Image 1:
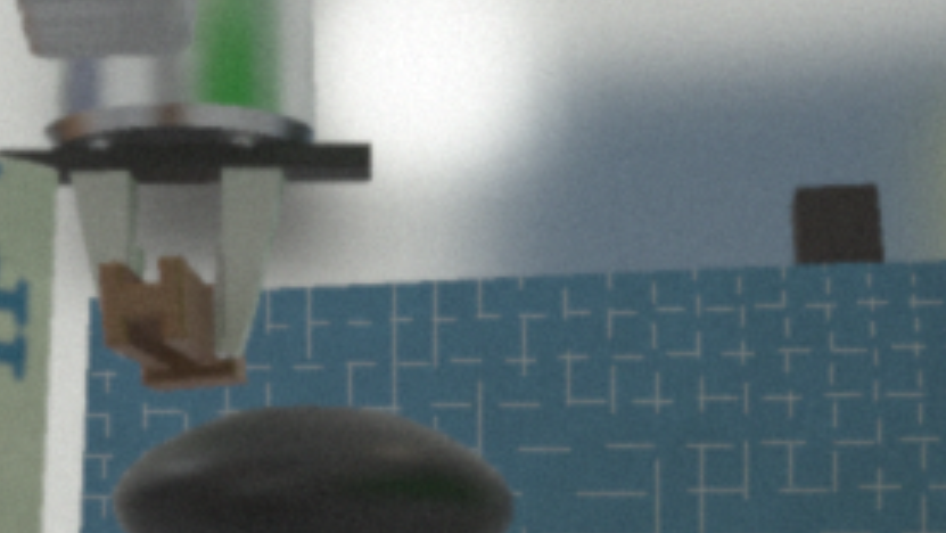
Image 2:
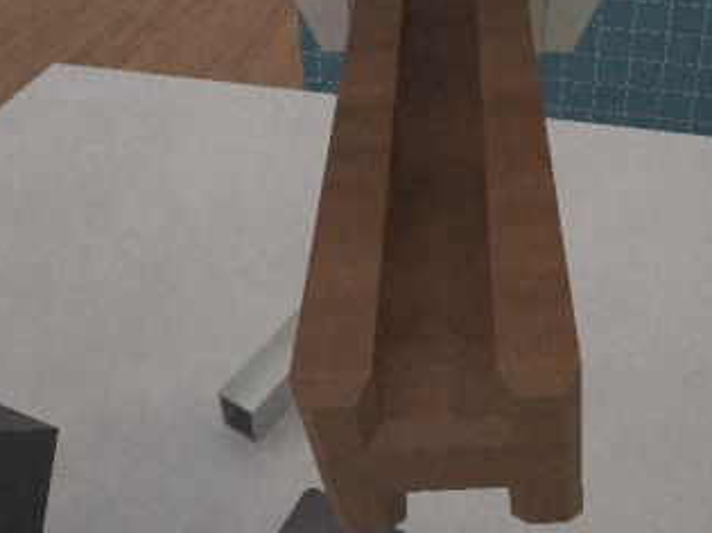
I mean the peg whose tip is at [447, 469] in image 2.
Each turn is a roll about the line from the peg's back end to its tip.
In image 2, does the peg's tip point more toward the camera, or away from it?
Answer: Toward
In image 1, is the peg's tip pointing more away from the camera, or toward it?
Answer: Toward
